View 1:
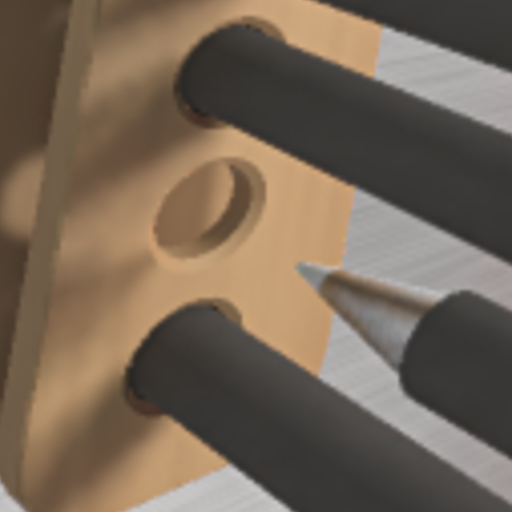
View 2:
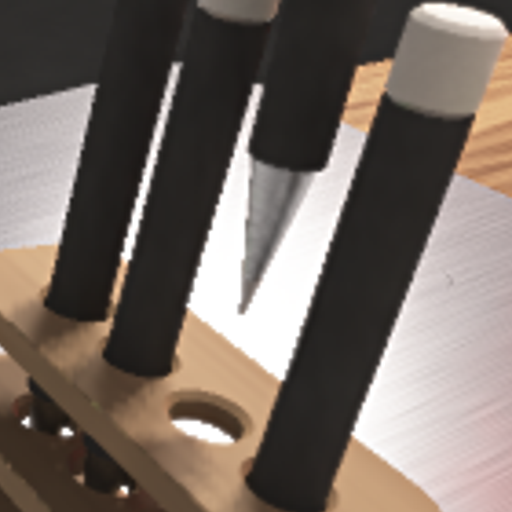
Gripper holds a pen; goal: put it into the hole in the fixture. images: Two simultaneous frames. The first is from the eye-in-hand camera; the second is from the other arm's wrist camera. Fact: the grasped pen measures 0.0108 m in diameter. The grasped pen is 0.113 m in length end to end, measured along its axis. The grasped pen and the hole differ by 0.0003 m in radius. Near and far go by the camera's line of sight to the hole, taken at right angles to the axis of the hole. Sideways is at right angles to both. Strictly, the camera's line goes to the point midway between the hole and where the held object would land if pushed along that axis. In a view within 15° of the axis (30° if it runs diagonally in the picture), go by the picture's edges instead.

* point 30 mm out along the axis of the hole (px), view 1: [364, 303]
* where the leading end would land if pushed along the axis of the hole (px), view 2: [209, 415]
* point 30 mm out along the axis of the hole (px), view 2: [263, 243]
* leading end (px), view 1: [299, 266]
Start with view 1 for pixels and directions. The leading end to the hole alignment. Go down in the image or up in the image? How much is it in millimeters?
0.0 mm
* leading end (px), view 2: [241, 314]
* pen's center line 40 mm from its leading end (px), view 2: [316, 53]
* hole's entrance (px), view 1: [210, 214]
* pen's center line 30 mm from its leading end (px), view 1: [478, 363]
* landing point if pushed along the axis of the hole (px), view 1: [210, 214]
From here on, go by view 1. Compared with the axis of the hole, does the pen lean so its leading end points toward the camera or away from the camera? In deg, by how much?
away, 1°
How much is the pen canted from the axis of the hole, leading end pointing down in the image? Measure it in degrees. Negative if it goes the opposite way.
1
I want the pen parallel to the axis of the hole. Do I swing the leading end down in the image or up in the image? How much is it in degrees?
up, 1°
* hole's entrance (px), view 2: [208, 415]
